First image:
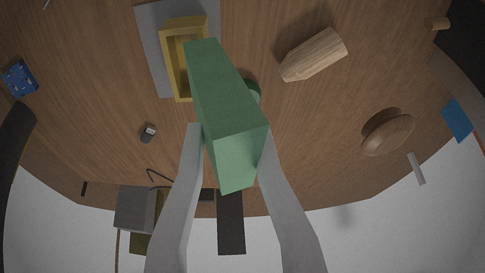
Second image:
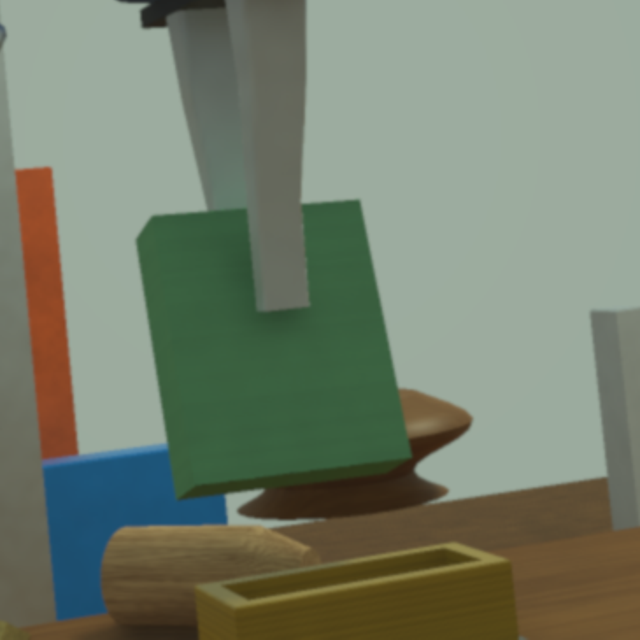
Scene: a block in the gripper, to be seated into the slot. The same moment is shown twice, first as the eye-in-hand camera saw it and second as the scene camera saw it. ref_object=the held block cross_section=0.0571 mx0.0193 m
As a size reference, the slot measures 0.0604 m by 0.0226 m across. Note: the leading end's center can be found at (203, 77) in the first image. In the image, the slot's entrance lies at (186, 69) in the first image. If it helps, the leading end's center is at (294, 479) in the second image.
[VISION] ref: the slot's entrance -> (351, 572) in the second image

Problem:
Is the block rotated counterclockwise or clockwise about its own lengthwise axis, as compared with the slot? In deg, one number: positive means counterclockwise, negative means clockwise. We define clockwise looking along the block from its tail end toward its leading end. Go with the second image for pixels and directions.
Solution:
0
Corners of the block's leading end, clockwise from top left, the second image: (176, 500), (194, 485), (411, 457), (386, 473)
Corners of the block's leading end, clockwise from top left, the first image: (182, 42), (215, 36), (218, 104), (194, 110)

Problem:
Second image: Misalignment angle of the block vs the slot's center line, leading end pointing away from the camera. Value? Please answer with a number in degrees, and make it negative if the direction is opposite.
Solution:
-17

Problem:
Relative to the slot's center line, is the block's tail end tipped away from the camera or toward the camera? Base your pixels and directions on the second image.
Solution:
Away
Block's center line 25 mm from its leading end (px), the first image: (212, 102)

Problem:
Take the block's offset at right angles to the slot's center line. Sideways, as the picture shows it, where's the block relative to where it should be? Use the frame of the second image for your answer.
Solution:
Too far left

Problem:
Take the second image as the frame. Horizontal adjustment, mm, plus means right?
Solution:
11.7 mm

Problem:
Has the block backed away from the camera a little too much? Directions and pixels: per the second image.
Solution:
Yes

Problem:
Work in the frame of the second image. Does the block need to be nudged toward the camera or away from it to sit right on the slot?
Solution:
Toward it

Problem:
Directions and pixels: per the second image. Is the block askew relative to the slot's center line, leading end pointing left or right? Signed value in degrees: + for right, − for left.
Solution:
5
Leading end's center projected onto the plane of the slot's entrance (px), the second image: (303, 567)
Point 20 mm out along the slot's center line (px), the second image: (343, 490)
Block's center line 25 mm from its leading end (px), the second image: (277, 382)
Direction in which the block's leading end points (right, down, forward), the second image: [0.17, 0.93, -0.33]

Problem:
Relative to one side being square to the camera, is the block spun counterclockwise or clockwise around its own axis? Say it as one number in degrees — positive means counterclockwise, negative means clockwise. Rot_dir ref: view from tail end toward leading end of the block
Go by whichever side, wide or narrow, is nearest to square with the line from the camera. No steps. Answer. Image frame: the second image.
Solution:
19
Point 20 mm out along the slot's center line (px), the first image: (182, 85)
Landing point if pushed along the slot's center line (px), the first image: (205, 60)

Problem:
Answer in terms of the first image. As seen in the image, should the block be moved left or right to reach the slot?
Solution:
Left

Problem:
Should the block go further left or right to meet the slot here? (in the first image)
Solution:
left
